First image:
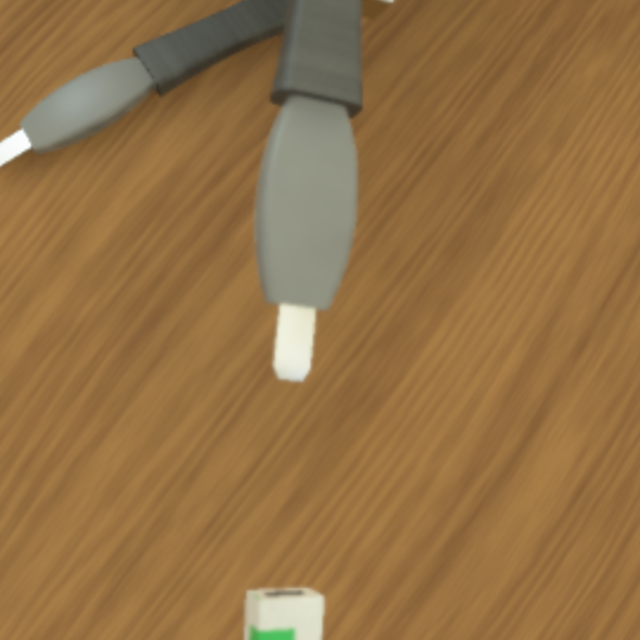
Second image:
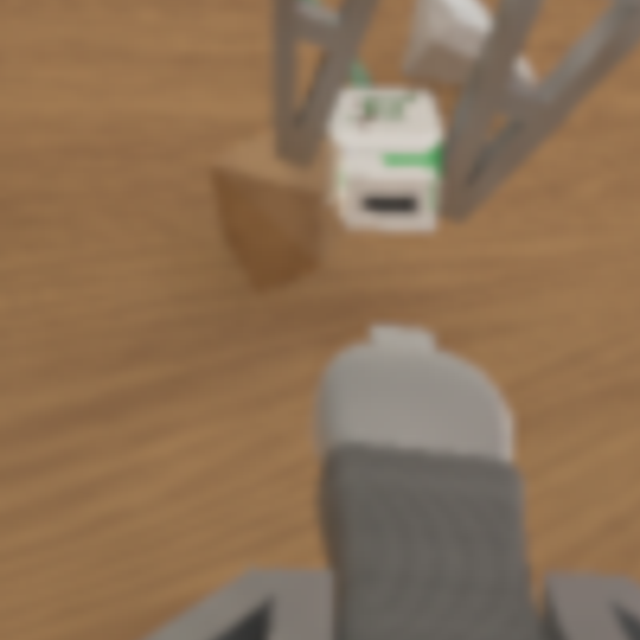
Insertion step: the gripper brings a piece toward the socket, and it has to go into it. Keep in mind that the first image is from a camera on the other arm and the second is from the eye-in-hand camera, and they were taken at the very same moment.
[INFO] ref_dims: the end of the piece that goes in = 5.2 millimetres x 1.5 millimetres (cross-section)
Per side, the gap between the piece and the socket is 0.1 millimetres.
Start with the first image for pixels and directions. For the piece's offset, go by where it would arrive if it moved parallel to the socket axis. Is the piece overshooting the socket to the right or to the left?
left
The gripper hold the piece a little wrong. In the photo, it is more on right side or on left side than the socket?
Left side
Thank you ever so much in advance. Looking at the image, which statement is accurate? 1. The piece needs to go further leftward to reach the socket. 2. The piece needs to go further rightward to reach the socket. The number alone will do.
2
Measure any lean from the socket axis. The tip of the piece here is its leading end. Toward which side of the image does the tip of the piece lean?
Left
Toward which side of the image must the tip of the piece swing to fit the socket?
Right
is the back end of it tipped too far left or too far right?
right
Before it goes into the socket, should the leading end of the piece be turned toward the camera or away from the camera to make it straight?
toward
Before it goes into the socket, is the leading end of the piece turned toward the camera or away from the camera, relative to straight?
away
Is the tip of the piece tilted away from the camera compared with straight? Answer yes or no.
yes
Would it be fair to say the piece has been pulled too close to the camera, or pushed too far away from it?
pushed
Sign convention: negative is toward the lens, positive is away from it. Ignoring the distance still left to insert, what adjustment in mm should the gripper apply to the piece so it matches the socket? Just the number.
-3
